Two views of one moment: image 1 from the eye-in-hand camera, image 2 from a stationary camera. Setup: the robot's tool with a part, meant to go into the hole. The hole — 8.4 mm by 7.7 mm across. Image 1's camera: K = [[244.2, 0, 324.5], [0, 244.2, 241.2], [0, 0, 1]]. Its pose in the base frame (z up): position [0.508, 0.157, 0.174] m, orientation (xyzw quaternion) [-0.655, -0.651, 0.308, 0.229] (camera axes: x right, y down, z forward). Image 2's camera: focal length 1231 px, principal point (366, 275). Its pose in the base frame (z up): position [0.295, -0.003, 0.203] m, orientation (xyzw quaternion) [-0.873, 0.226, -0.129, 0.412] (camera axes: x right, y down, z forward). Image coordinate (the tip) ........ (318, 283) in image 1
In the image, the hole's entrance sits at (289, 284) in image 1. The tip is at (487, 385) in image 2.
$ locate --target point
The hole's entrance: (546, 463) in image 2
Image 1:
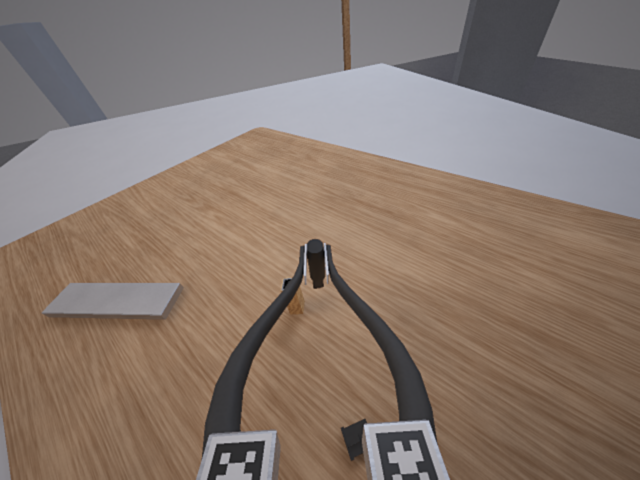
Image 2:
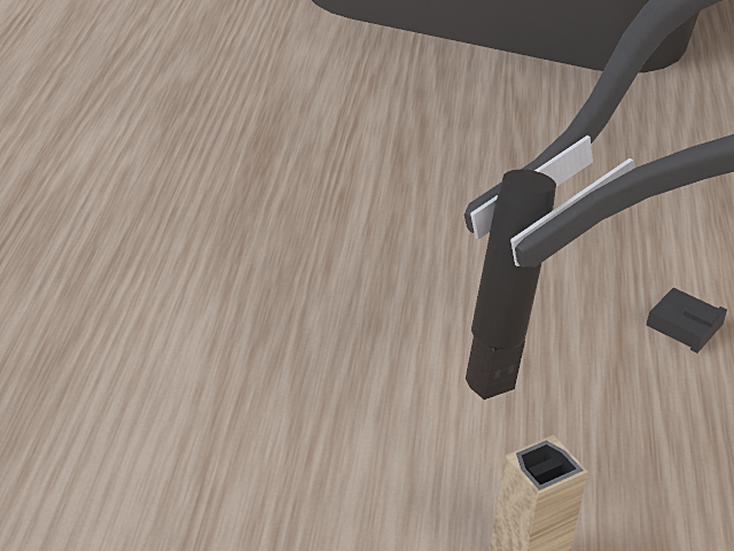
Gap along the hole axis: 0.0013 m
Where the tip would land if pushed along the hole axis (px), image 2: (486, 390)

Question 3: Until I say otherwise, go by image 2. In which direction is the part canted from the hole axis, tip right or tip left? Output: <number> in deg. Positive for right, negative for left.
-3

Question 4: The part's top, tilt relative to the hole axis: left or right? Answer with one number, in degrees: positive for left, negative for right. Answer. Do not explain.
-3
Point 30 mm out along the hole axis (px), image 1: (279, 256)
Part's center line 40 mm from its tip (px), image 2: (524, 206)

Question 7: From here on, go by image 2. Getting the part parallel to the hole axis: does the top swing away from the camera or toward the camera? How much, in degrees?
Toward, 9 degrees
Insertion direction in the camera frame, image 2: [-0.04, 0.78, 0.63]
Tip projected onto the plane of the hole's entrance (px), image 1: (318, 284)

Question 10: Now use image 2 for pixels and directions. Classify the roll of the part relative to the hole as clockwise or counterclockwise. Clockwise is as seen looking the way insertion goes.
Counterclockwise

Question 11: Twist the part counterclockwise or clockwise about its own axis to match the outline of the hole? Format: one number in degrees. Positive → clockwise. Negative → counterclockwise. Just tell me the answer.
5

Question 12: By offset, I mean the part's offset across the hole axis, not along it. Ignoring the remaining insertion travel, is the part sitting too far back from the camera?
Yes.
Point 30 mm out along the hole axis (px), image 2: (569, 343)
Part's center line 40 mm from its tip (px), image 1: (315, 251)

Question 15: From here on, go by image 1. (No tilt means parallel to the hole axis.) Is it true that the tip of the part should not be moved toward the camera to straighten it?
No
